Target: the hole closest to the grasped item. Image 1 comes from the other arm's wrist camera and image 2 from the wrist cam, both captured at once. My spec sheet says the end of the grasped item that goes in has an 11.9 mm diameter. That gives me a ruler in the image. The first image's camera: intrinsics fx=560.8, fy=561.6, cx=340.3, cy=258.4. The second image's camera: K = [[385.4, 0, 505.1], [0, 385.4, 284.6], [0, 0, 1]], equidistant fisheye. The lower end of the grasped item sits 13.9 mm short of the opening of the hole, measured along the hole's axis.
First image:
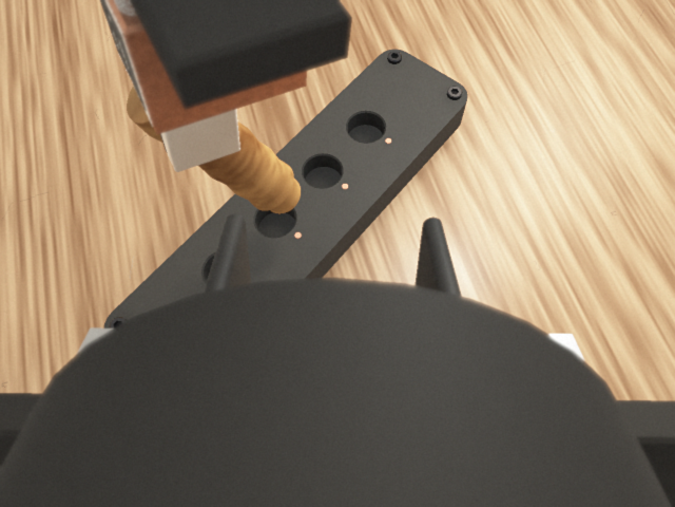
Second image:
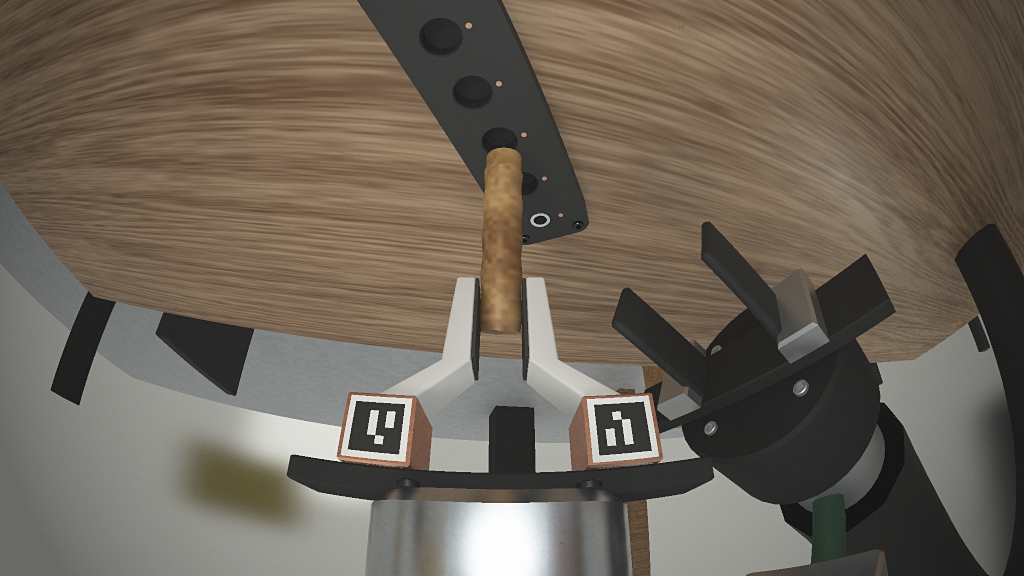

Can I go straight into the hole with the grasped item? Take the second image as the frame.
Not yet. Swing the grasped item's rear end 21.5 deg nearer to the camera, pivoting on its tip. Shift the grasped item 2 mm to the left and 4 mm further from the camera. Then guide it straight in.
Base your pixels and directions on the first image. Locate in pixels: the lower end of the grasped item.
(283, 195)
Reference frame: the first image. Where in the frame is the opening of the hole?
(275, 218)
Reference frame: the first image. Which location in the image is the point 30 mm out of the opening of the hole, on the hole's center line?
(261, 165)
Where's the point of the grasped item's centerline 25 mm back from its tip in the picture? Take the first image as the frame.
(240, 161)
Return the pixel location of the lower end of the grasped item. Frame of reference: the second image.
(504, 156)
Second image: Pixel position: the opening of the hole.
(499, 142)
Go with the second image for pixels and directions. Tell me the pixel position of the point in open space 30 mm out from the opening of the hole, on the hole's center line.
(498, 195)
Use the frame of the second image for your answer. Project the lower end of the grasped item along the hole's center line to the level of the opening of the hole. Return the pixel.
(504, 134)
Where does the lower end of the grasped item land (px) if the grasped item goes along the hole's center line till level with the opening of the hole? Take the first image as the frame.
(288, 217)
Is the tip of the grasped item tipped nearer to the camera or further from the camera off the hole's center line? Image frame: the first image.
further
